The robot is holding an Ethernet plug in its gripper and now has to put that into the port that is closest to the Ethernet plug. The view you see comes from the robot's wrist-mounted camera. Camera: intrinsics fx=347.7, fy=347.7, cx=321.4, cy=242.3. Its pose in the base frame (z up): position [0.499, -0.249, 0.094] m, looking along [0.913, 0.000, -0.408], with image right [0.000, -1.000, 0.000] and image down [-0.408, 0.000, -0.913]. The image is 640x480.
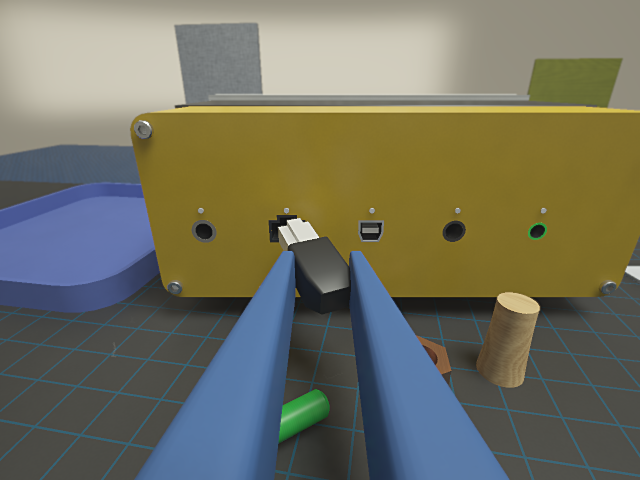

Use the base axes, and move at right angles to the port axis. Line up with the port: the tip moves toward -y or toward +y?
+y

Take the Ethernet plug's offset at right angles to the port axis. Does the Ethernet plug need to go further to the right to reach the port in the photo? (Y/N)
N

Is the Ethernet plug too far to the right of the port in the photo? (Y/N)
Y

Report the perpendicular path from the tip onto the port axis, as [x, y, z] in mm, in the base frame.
[0.0, 2.8, -2.3]

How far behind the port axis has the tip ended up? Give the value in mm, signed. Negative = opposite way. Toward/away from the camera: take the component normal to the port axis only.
-2.9

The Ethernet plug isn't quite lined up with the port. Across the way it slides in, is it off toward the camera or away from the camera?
toward

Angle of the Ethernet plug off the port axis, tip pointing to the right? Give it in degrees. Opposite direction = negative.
-25

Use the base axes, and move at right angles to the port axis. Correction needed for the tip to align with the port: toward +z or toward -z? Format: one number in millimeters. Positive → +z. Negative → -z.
-2.3

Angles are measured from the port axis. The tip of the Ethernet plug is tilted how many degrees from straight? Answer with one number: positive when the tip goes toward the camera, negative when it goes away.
+7°

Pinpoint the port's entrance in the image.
(287, 231)

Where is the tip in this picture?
(293, 231)

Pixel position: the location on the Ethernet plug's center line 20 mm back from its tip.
(312, 263)

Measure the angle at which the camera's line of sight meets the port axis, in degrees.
23

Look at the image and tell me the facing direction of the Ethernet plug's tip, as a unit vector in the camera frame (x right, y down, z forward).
[-0.39, -0.56, 0.73]

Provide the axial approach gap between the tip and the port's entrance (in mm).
5.8

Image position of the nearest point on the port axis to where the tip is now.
(286, 237)

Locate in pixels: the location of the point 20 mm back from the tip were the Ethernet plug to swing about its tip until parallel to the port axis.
(288, 254)

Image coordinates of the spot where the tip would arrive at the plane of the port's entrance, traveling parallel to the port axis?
(294, 225)
